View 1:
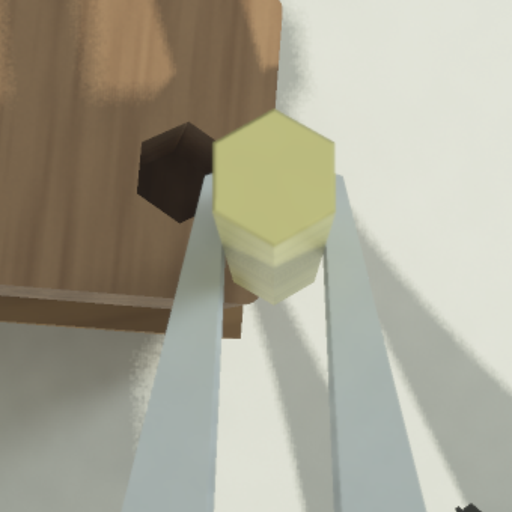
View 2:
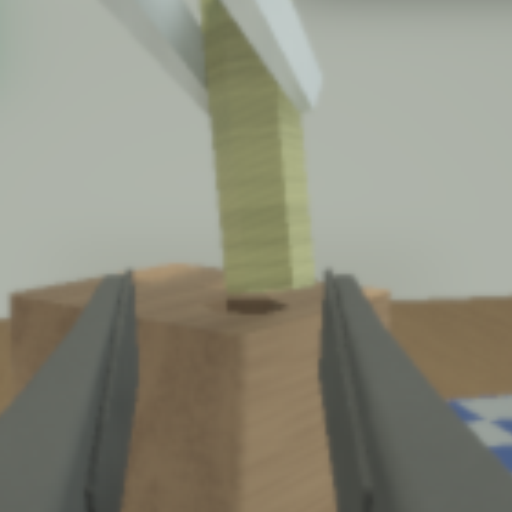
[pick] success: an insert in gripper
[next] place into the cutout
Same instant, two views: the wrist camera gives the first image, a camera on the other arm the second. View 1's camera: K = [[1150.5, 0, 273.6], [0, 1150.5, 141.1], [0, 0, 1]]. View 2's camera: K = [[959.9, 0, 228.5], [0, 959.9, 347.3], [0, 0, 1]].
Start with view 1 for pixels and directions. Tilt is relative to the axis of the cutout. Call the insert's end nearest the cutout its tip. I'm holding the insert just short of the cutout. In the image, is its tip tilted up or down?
Down
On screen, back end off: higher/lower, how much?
Higher, 4°
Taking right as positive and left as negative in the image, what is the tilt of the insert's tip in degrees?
9°
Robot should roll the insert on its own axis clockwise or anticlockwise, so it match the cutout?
clockwise
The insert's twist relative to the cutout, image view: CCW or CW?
CCW
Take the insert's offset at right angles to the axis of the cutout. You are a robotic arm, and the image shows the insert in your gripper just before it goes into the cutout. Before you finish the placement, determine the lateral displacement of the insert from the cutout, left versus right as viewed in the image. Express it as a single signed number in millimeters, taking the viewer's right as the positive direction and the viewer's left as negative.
+14 mm
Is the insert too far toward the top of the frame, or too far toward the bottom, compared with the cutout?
Too far toward the bottom
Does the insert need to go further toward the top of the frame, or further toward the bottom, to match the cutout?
Further toward the top
